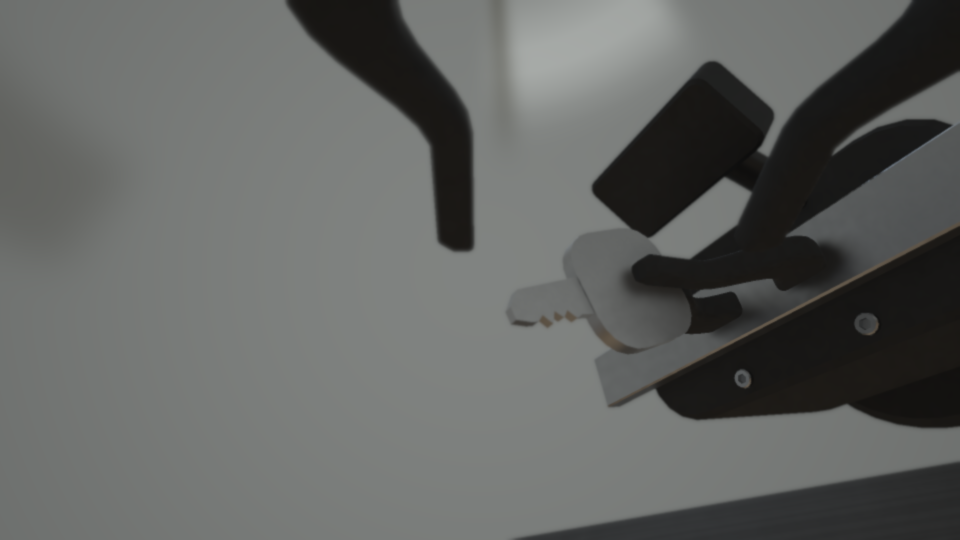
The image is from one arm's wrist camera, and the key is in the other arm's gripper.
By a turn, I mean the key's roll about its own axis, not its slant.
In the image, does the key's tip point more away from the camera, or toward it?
Toward
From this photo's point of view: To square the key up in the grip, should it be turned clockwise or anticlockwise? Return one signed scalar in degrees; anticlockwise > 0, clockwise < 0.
1
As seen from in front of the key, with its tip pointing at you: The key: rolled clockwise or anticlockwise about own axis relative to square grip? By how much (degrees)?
Clockwise, 1°
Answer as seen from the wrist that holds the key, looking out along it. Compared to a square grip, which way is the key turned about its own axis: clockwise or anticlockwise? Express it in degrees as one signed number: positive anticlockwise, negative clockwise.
1
